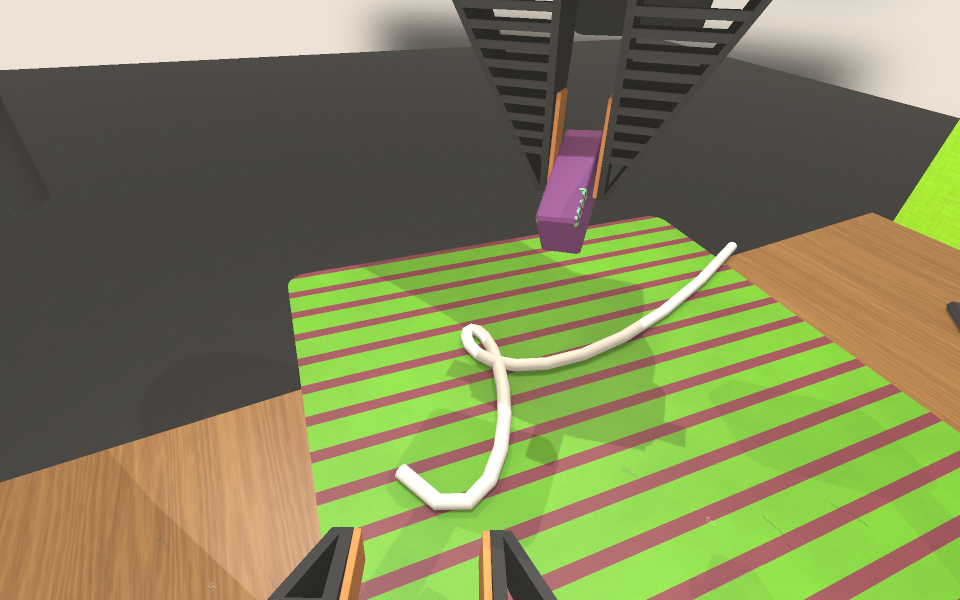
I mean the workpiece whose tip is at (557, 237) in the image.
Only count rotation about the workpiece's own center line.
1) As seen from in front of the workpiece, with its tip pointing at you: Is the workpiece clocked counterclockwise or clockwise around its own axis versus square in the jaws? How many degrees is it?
6° counterclockwise
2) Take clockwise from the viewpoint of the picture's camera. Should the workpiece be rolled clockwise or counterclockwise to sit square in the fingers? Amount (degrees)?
6° clockwise
